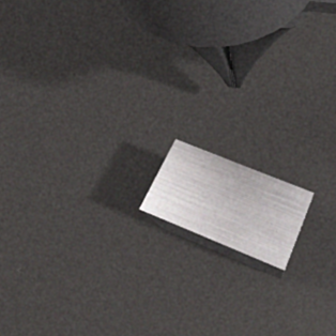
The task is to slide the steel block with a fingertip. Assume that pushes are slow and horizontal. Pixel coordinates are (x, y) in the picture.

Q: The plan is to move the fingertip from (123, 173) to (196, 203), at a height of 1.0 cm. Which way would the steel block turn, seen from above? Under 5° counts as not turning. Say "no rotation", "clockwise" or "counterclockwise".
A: no rotation

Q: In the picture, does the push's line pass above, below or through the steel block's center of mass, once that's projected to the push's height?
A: Through it

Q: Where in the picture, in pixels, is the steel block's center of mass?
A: (231, 212)

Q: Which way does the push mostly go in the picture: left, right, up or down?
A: right
